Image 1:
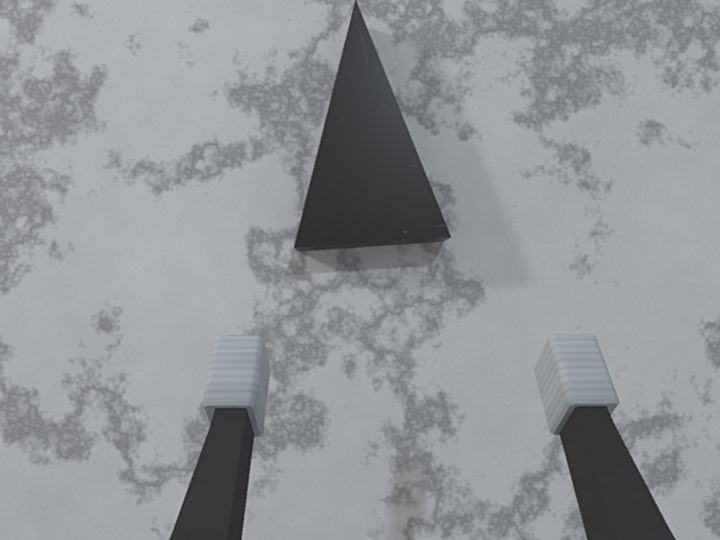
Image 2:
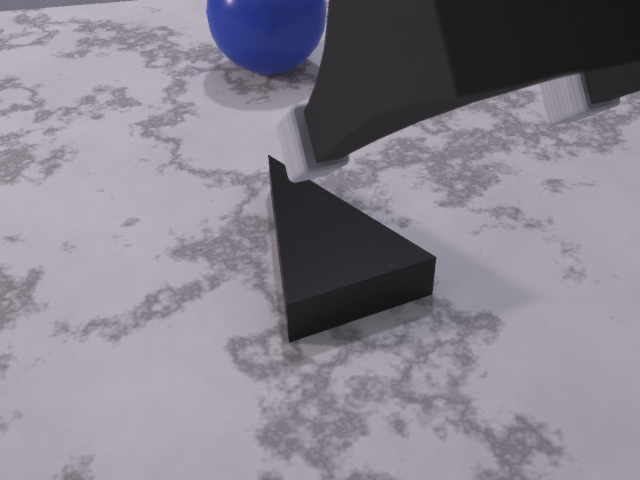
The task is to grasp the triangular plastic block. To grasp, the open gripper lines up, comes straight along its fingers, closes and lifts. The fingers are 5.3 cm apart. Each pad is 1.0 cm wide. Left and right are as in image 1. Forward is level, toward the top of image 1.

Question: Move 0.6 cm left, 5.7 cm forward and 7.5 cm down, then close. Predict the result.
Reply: It's held firmly, and lifts cleanly.
